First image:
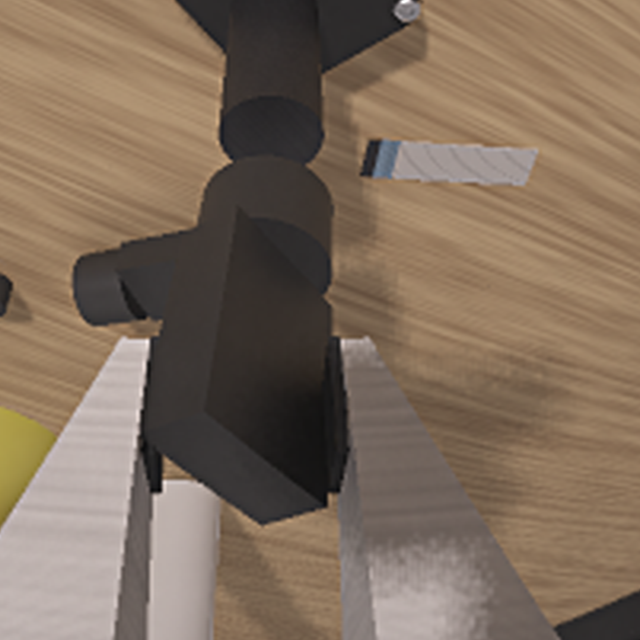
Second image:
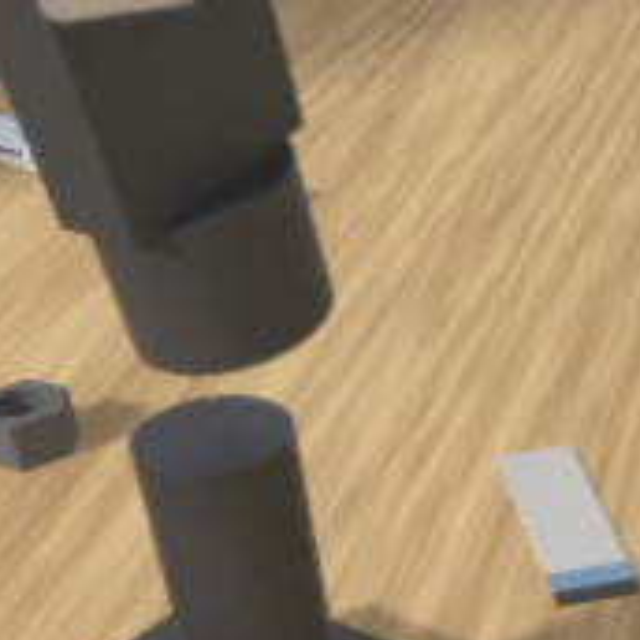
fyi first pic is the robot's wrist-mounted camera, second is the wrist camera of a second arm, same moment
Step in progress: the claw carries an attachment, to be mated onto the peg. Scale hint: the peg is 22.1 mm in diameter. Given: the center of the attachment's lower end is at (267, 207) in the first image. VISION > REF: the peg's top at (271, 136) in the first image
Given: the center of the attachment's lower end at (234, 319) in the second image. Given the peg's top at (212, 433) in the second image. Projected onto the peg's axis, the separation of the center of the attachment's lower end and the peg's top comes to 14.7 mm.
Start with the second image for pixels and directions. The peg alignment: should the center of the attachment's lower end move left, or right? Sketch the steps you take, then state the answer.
Leading end at (234, 319), peg at (212, 433)
Gap along the axis ≈ 14.7 mm
Pushed straight on, it lands at (256, 426)
Its miss has a component of 44.6 px right
Scale that way ≈ 7.58 px/mm
Offset = 44.6 / 7.58 = 5.9 mm
Answer: left

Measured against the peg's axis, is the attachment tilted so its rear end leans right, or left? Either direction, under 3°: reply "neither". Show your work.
Leading end at (234, 319)
30 mm back along its center line: (152, 74)
If it were straight, that would be at (182, 63)
The difference has a component of 32.5 px left
At about 8.95 px/mm, that's 32.5 / 8.95 = 3.6 mm
Its rear end leans asin(3.6 / 30) = 7° that way, so its leading end points right
Answer: left

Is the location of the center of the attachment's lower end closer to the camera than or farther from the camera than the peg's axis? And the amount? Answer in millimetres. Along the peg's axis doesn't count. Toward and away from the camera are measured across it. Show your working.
The second image: leading end at (234, 319), peg at (212, 433)
The first image: leading end at (267, 207), peg at (271, 136)
Let g be the gap along the axis, d the offset away from the second image's camera, and s the offset to the right in the second image
s ≈ 5.9 mm
In the second image it looks 13.1 mm out along the axis: 0.89 g + 0.45 d - 0.01 s = 13.1
In the first image it looks -0.3 mm across the axis (right is positive): 1.0 d - 0.06 s = -0.3
Solving: g = 14.8 mm, d = 0.1 mm
Answer: farther, 0.1 mm
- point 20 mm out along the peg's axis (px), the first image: (269, 207)
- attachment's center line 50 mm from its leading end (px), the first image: (243, 410)
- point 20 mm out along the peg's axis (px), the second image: (178, 285)
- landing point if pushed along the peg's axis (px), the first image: (269, 157)

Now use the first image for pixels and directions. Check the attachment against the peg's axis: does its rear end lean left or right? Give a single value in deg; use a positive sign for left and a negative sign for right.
3

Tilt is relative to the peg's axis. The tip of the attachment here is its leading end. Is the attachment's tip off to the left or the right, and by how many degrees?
The right, 3°

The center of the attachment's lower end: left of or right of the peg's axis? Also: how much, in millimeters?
left, 0.3 mm

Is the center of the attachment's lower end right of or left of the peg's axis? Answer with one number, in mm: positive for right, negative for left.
-0.3
